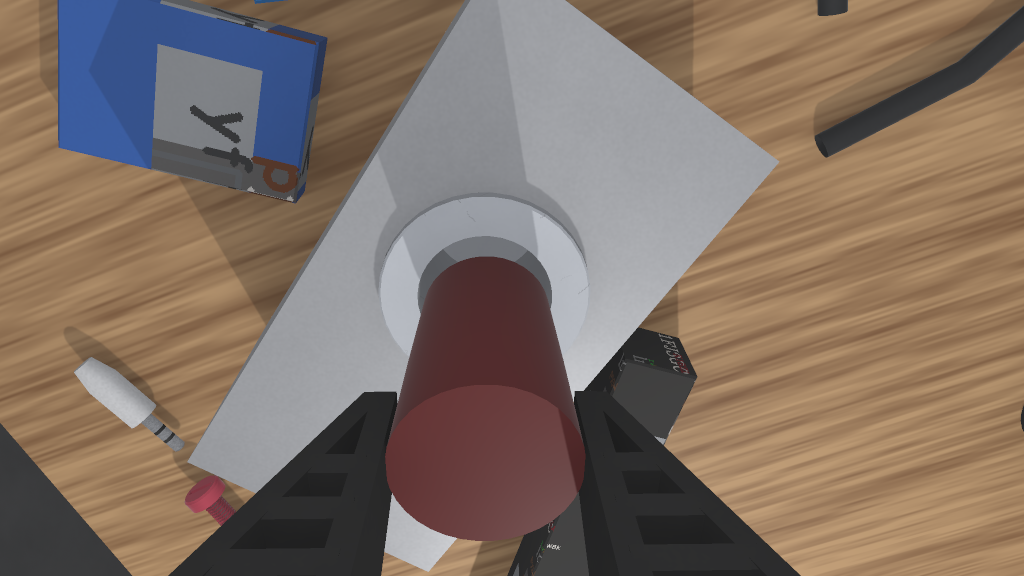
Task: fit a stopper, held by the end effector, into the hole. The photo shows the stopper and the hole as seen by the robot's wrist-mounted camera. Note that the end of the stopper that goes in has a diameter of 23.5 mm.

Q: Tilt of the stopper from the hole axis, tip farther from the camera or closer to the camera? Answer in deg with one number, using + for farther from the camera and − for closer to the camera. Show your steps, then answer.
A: Tip at x=486, y=313
30 mm back along its center line: x=486, y=421
If it were straight, that would be at x=485, y=417
The difference has a component of 3.8 px farther from the camera
At about 6.07 px/mm, that's 3.8 / 6.07 = 0.6 mm
Its back end leans asin(0.6 / 30) = 1° that way, so its tip points closer to the camera
Final answer: -1
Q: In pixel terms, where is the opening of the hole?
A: x=485, y=298
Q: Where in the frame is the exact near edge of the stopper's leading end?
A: x=487, y=256
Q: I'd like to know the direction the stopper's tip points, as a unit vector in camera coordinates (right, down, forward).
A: [-0.03, -0.45, 0.89]
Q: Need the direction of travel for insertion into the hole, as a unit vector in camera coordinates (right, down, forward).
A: [-0.03, -0.43, 0.90]
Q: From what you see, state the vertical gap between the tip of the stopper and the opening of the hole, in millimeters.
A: 5.5 mm
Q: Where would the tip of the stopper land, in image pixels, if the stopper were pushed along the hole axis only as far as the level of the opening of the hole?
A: x=486, y=298
